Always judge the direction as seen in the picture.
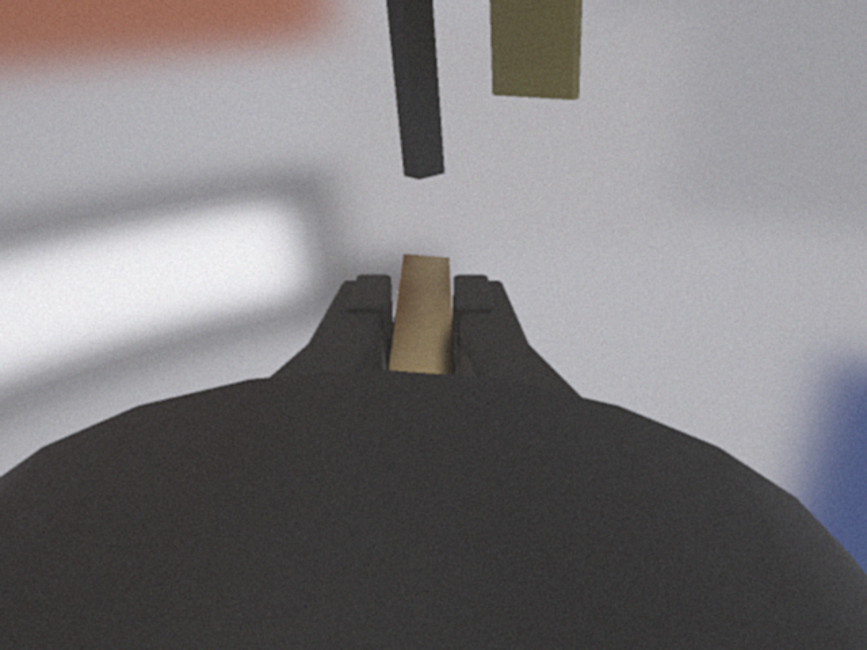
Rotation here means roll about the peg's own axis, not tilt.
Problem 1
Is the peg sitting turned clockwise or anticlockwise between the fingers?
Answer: Clockwise
